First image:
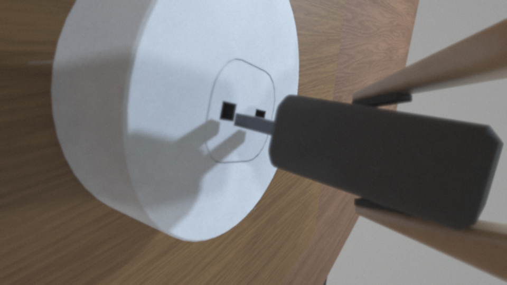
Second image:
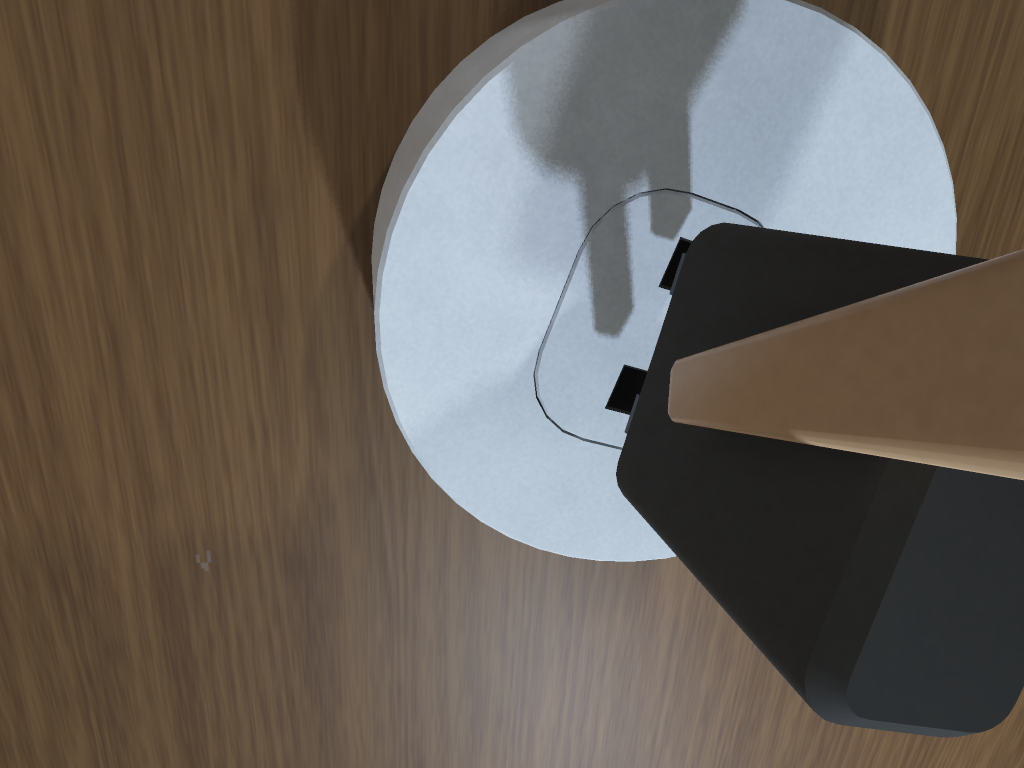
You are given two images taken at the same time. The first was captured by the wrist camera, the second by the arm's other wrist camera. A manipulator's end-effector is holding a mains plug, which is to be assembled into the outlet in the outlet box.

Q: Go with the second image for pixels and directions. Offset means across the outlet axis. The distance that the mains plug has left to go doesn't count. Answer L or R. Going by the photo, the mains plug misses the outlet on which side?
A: L

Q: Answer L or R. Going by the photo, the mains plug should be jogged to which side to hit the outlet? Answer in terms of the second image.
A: R

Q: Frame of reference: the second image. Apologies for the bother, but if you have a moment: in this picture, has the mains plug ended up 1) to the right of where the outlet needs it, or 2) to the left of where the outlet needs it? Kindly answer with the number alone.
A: 2

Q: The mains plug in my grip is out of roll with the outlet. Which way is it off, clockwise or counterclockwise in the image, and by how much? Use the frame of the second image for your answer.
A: Counterclockwise, by 2°.

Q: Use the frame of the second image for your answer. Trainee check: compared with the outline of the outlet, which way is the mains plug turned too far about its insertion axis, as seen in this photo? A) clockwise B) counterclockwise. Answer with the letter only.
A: B

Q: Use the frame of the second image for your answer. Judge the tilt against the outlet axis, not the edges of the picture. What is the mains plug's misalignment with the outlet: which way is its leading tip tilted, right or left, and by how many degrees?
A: Left, 2 degrees

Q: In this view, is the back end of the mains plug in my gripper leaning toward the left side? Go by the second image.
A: No

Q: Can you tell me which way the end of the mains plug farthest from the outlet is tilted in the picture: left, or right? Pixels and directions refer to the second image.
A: Right

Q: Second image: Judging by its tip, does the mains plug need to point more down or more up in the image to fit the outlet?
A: up
